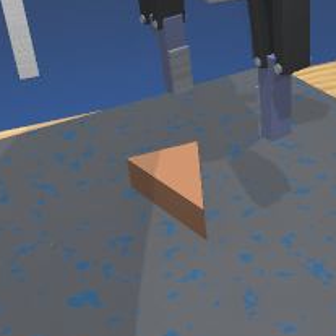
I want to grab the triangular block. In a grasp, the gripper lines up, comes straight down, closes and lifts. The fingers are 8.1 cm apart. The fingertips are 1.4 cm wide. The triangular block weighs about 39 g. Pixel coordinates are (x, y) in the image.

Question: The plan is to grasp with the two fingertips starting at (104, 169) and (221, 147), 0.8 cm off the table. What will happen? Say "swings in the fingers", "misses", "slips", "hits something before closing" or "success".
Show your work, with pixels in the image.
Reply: Way in: clear.
Between the pads: nothing. They close 0.3 cm to the side of it.
Answer: misses
